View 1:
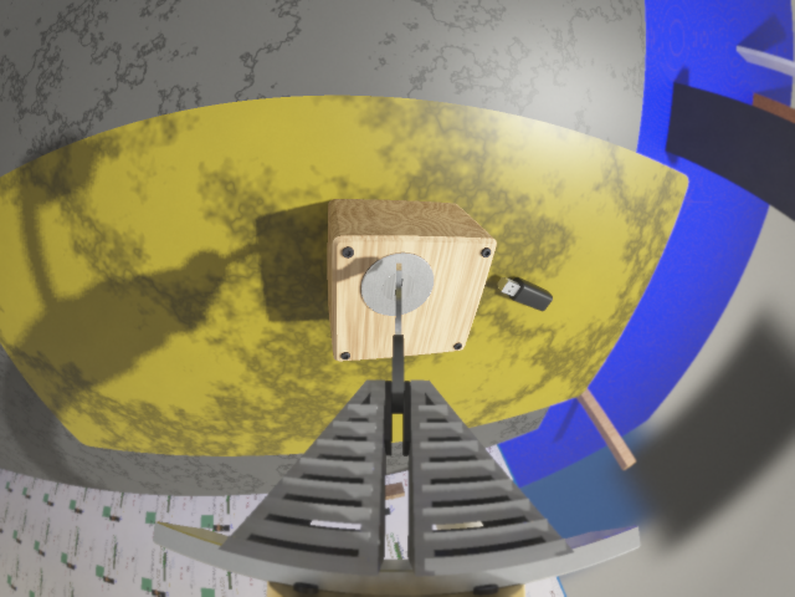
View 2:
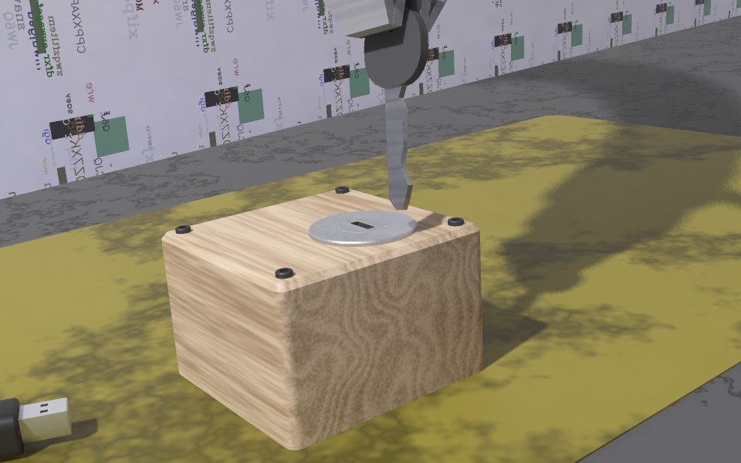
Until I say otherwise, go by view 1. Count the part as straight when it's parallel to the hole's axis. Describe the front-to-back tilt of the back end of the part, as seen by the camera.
Leaning away from the camera
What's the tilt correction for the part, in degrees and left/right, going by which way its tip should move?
17° left
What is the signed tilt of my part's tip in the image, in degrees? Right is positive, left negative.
17°
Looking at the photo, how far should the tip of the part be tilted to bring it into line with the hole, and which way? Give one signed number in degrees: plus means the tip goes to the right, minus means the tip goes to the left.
-17°
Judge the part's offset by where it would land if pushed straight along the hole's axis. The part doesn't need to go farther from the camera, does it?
Yes, it does.
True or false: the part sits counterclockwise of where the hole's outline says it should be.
True.
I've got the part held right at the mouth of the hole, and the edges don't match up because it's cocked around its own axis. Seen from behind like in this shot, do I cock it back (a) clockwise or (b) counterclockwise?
a
